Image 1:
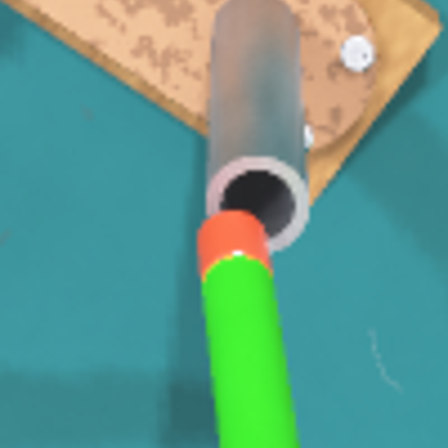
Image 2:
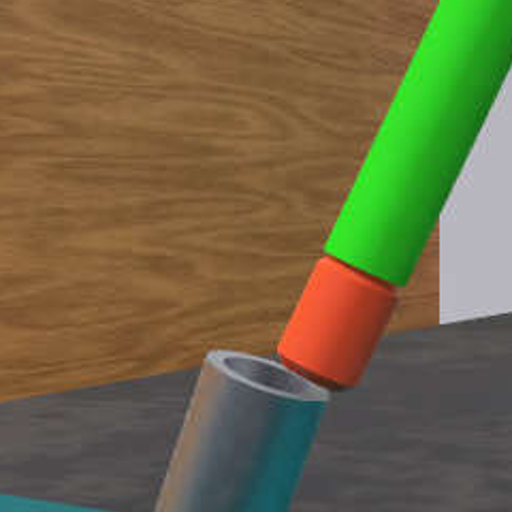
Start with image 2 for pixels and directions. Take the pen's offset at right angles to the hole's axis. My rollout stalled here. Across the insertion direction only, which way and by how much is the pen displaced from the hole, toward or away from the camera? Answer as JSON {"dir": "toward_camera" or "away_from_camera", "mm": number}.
{"dir": "toward_camera", "mm": 2}
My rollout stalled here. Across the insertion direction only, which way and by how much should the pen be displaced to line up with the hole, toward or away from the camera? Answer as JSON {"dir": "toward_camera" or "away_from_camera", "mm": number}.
{"dir": "away_from_camera", "mm": 2}
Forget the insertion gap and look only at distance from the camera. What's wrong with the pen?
Too close to the camera.
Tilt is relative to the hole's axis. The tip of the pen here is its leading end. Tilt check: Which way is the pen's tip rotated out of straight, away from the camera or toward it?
The tip is rotated 5.8° toward the camera.
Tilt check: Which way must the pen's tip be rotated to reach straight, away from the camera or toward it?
The tip must be rotated 5.8° away from the camera.
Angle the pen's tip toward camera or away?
away
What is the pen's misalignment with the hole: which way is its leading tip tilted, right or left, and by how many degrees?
Left, 5.9 degrees
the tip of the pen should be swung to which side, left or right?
right
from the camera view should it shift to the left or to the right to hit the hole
to the left
